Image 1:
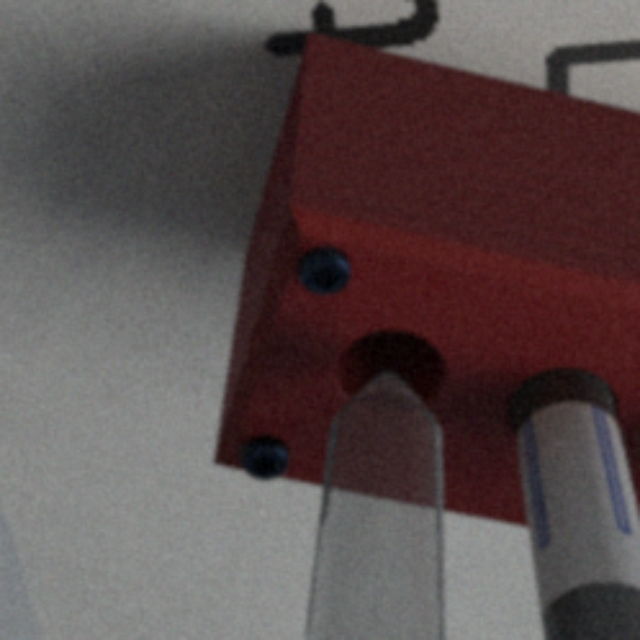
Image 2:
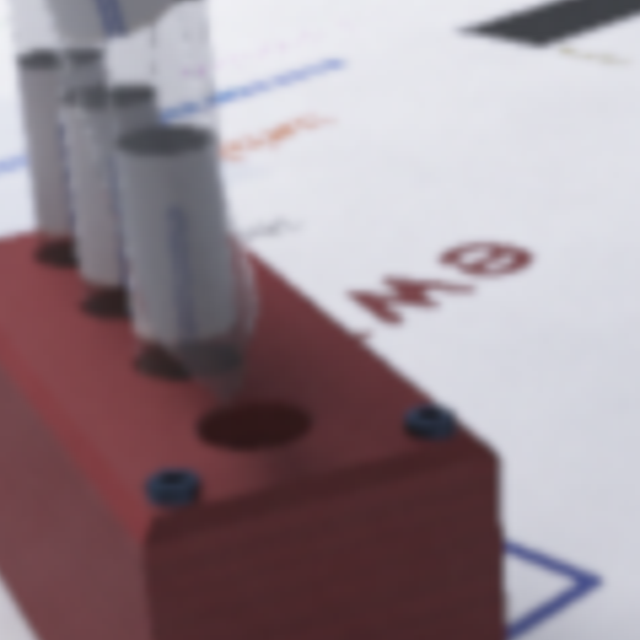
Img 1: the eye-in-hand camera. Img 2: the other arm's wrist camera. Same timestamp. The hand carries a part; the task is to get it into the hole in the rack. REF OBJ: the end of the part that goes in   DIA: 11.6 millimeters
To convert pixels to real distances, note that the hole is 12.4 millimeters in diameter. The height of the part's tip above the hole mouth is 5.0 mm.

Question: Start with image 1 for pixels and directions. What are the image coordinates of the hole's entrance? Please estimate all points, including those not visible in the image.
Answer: [390, 374]
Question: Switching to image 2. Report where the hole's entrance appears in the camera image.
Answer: [255, 423]
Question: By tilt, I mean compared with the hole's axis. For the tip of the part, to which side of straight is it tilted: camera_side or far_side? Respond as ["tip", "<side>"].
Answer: ["tip", "far_side"]
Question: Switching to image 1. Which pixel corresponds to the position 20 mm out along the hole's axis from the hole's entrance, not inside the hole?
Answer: [392, 524]
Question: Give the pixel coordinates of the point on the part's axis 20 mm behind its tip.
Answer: [382, 505]
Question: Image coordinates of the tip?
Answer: [388, 384]
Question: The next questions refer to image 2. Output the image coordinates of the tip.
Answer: [226, 392]
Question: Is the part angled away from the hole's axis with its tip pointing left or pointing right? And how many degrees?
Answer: Right, 9 degrees
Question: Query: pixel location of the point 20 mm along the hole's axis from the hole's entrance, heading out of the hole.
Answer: [239, 250]
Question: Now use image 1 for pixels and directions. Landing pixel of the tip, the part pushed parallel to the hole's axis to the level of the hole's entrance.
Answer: [387, 350]
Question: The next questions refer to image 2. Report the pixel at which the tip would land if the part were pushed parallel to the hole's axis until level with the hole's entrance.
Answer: [230, 435]
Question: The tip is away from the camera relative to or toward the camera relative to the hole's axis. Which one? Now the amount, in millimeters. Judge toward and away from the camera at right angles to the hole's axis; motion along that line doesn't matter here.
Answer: Toward, 2.3 mm
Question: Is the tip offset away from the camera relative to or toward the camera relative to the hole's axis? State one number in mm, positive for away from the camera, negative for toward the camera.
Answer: -2.3
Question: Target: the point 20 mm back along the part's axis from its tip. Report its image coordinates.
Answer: [178, 231]
